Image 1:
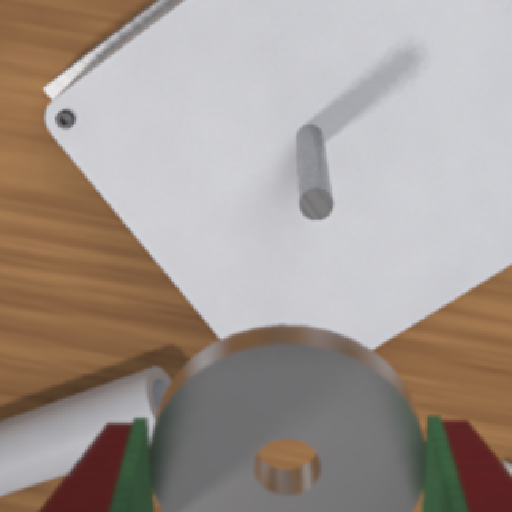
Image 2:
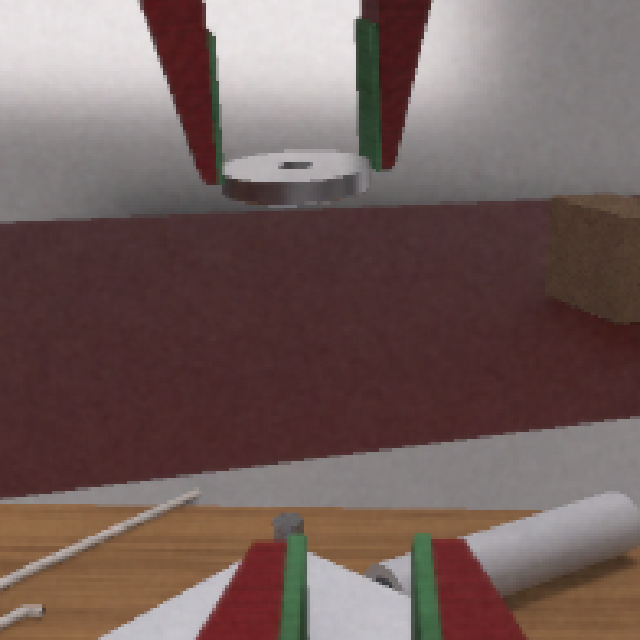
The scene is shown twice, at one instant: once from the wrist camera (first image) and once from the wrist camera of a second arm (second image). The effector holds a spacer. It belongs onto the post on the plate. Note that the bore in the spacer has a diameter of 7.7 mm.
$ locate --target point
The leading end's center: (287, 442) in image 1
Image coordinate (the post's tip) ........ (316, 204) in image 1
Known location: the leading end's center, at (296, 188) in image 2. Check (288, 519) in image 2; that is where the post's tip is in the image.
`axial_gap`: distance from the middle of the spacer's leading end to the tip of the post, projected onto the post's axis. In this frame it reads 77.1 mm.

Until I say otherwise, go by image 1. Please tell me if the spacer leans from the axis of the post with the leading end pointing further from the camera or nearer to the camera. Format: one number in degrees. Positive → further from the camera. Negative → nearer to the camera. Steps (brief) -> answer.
If it were straight, the spacer would be seen about 34° from end-on
It's seen about 34° from end-on
Its tail end leans 34 - 34 = 0°
Final answer: 0
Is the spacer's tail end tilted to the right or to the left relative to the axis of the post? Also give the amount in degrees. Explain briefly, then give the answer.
Leading end at (287, 442)
10 mm back along its center line: (287, 495)
If it were straight, that would be at (287, 495)
The difference has a component of 0.0 px to the left
At about 9.15 px/mm, that's 0.0 / 9.15 = 0.0 mm
Its tail end leans asin(0.0 / 10) = 0° that way
Final answer: 0 degrees
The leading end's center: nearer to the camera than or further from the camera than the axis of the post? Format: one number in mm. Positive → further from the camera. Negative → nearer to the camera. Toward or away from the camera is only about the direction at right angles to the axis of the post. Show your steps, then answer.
Image 1: leading end at (287, 442), post at (316, 204)
Image 2: leading end at (296, 188), post at (288, 519)
Let g be the gap along the axis, d the offset away from image 1's camera, and s the offset to the right in image 1
s ≈ -6.4 mm
In image 1 it looks 27.8 mm out along the axis: 0.34 g + 0.94 d + 0.05 s = 27.8
In image 2 it looks 69.3 mm out along the axis: 0.88 g + 0.46 d - 0.09 s = 69.3
Solving: g = 77.0 mm, d = 2.1 mm
Final answer: 2.1
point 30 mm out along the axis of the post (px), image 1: (323, 265)
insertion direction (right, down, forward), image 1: [0.01, -0.36, 0.93]
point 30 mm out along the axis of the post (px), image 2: (281, 399)
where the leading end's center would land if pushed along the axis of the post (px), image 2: (313, 511)
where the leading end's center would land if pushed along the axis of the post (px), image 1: (284, 215)
